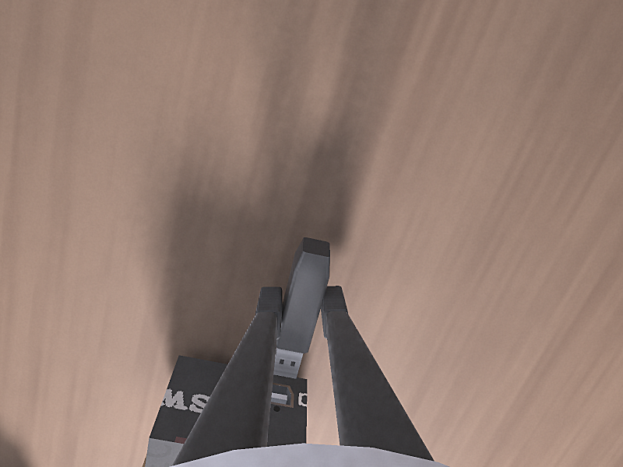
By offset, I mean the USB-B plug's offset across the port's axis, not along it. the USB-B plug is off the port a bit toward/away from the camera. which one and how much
away, 1 mm
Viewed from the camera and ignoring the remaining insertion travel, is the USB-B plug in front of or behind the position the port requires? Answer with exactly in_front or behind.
behind
